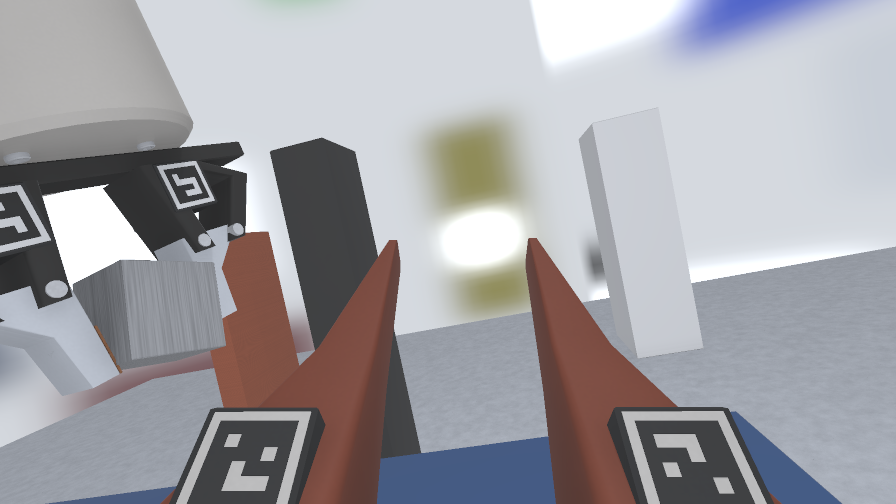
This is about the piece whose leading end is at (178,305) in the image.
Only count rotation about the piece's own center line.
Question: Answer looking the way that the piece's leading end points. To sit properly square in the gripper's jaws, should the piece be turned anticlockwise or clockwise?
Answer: clockwise

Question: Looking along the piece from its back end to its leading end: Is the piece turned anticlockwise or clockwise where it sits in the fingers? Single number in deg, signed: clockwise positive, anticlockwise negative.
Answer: -21

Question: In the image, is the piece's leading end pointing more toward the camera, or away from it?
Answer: toward
